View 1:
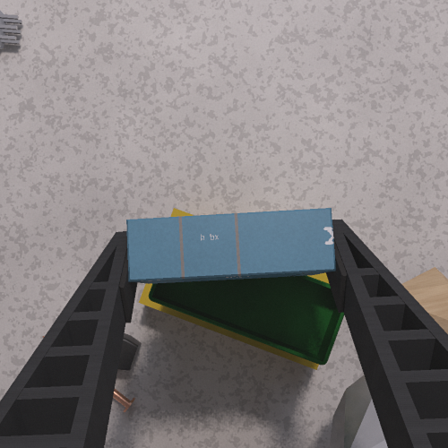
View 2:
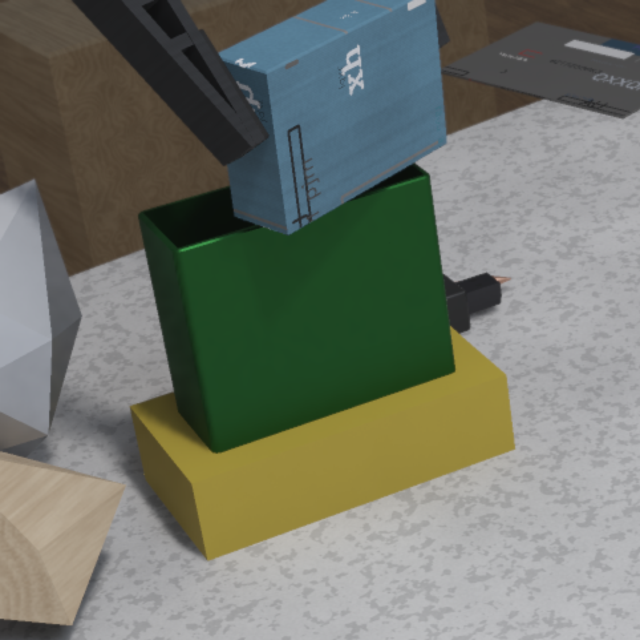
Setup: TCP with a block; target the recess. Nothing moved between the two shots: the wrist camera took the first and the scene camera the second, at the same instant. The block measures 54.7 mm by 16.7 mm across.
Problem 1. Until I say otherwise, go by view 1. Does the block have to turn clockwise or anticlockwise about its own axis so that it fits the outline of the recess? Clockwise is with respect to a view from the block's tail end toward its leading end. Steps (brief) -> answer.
Across its leading end, its midline runs from [149, 258] to [309, 250]
Matched to the recess, that would run from [154, 227] to [305, 282]
So it's rolled about 23° anticlockwise
=> clockwise

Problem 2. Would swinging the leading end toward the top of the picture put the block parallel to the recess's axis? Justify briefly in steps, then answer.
Leading end at [228, 254]
30 mm back along its center line: [229, 247]
If it were straight, that would be at [228, 253]
The difference has a component of 6.2 px toward the top of the picture
At about 3.55 px/mm, that's 6.2 / 3.55 = 1.7 mm
Its tail end leans asin(1.7 / 30) = 3° that way, so its leading end points toward the bottom of the picture
=> yes

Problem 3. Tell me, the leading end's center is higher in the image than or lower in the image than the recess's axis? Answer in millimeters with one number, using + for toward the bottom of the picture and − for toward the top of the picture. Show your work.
Leading end at [228, 254], recess at [248, 295]
Gap along the axis ≈ 3.9 mm
Pushed straight in, it lands at [228, 254]
Its miss has a component of 41.2 px toward the top of the picture
Scale that way ≈ 2.94 px/mm
Offset = 41.2 / 2.94 = 14.0 mm
=> -14.0
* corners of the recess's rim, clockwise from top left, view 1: [176, 231], [347, 294], [323, 361], [151, 297]
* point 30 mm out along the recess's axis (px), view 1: [252, 302]
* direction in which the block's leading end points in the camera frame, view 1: [0.05, 0.10, 0.99]
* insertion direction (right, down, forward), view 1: [0.05, 0.04, 1.00]
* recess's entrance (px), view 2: [284, 193]
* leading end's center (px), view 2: [344, 180]
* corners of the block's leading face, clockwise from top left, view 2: [237, 217], [395, 130], [444, 145], [288, 235]
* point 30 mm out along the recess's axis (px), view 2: [264, 74]
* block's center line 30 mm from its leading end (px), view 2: [330, 61]
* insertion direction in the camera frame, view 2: [0.07, 0.87, 0.49]
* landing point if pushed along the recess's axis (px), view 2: [346, 195]

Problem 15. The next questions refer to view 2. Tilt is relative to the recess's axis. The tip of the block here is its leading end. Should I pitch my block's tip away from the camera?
No.

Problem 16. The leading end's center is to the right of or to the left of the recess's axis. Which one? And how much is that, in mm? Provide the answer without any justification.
right, 14.1 mm

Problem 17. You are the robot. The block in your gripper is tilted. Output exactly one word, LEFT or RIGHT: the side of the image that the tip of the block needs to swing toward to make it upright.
RIGHT
